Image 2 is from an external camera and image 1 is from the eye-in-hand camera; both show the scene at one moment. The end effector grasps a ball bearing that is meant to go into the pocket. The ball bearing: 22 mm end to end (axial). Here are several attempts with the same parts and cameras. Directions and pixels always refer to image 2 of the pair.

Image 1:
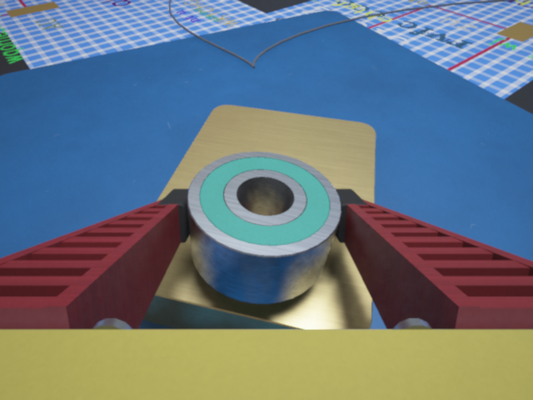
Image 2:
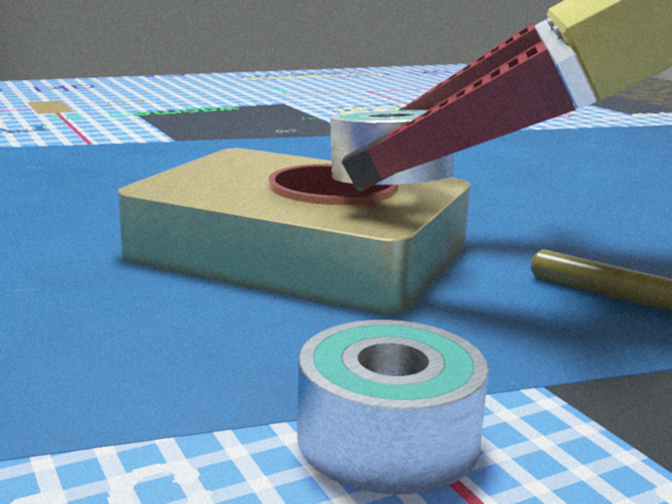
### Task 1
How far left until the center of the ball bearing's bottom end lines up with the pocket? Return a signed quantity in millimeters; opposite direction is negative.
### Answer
+22.7
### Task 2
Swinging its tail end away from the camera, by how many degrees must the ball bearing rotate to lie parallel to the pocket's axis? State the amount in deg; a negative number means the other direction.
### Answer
-6
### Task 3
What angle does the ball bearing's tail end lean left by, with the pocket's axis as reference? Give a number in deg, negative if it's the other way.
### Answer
+4
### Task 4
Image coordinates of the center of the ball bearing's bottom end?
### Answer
(392, 174)
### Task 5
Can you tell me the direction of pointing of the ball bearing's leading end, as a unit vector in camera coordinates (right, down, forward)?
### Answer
[0.03, 0.97, 0.24]

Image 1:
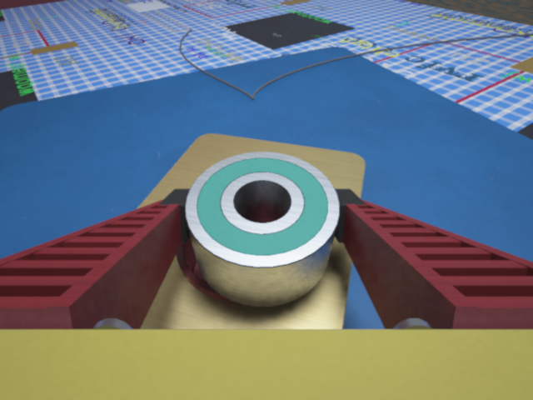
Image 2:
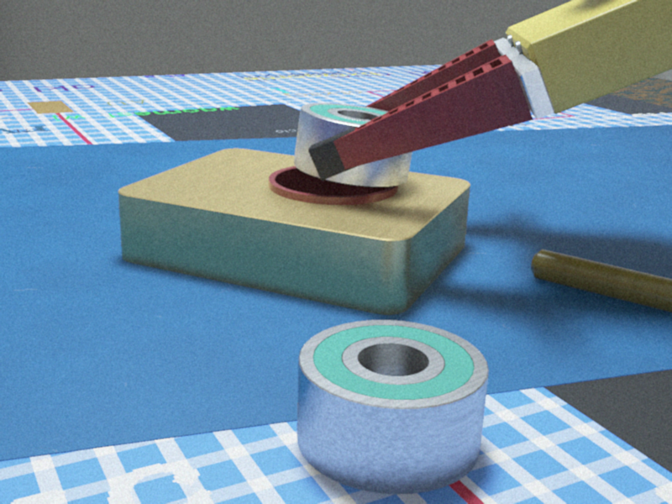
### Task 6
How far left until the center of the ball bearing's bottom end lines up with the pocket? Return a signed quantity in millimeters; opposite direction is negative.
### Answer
+6.7
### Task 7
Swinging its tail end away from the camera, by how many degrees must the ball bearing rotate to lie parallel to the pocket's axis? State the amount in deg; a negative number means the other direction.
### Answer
-1
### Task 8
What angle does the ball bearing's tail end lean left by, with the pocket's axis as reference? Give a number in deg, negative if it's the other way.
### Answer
-6
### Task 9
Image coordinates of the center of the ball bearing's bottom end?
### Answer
(350, 170)
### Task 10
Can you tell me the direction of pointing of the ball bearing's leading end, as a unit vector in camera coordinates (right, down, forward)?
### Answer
[-0.14, 0.94, 0.32]

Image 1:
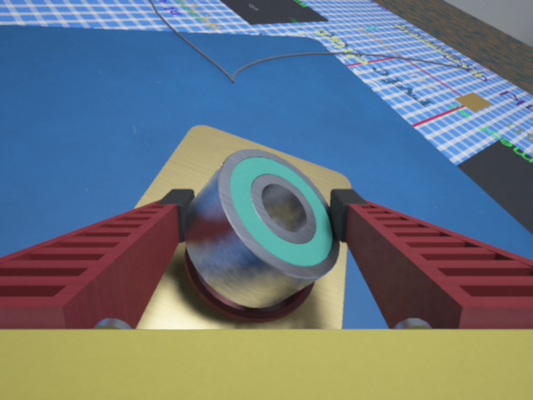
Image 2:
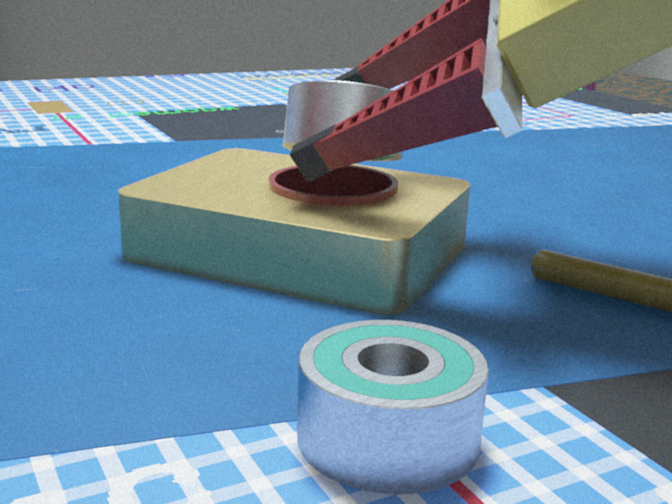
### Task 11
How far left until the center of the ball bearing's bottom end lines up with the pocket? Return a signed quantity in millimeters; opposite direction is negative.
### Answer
+3.1
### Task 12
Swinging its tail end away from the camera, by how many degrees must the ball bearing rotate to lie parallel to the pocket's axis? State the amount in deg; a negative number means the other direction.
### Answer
-20
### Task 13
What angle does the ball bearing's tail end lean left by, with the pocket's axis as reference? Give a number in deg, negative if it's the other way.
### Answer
-4
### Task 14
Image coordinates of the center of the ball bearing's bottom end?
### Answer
(342, 152)
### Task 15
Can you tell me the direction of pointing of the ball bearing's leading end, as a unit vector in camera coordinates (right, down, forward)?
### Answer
[-0.10, 0.99, -0.01]

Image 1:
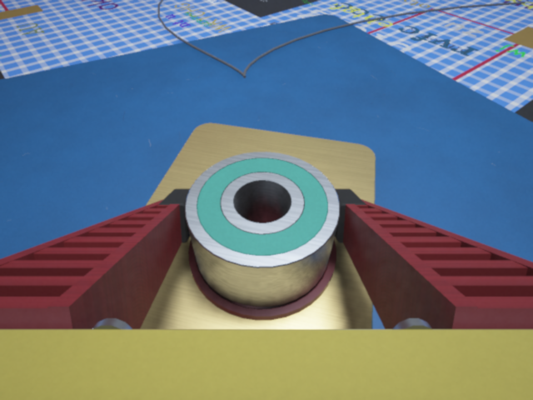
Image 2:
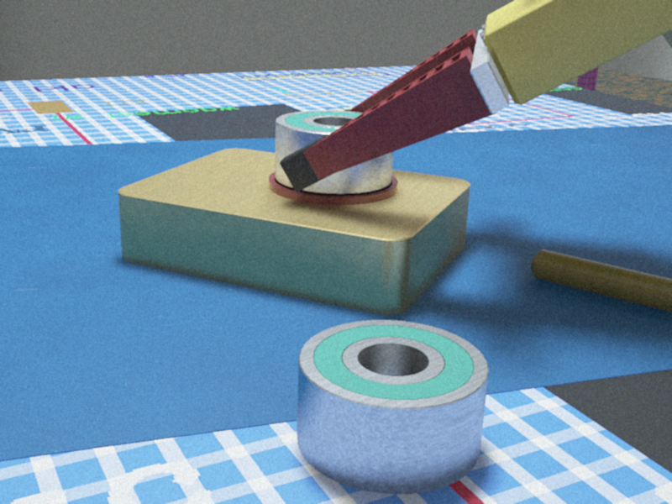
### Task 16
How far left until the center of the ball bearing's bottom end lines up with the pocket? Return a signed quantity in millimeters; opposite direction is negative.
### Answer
0.0
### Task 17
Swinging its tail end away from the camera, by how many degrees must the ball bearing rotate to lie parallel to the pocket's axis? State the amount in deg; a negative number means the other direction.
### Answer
0
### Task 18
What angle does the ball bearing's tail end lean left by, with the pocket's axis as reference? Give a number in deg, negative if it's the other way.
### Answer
0
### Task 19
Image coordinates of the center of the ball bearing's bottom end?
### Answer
(333, 177)
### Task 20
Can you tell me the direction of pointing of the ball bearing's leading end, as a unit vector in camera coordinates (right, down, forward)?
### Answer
[-0.03, 0.94, 0.34]

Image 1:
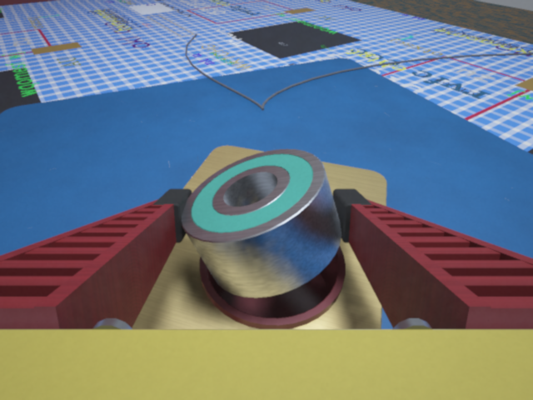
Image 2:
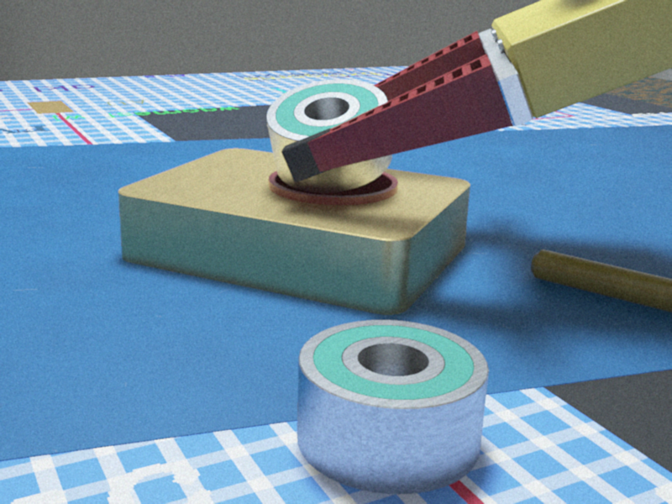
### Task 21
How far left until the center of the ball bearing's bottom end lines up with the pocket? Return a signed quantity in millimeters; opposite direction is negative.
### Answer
0.0
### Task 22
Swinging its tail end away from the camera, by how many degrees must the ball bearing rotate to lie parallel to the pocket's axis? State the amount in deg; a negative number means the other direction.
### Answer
+19
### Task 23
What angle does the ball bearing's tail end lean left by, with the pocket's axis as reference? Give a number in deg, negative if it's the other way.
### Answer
+9
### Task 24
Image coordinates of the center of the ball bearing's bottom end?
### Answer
(334, 158)
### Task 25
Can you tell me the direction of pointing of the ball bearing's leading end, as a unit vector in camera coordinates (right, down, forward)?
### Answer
[0.12, 0.77, 0.63]
